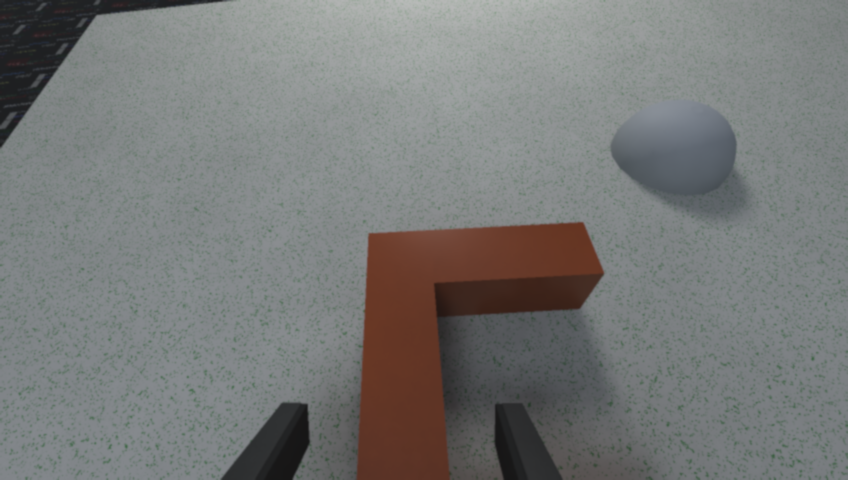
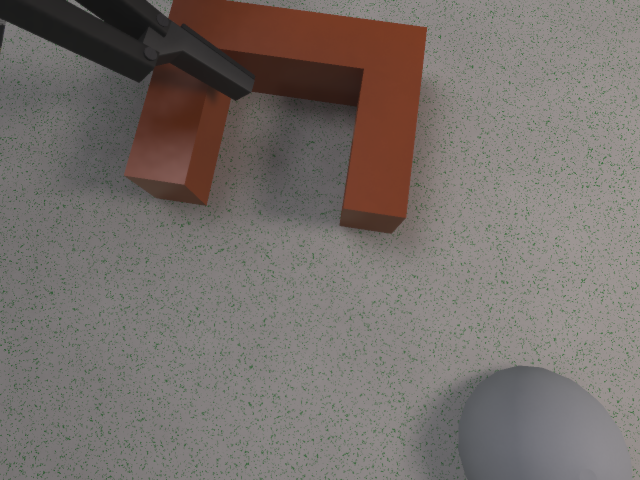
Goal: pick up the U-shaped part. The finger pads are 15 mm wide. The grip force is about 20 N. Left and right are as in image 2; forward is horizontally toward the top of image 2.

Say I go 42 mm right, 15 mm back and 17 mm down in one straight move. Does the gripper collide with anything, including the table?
No
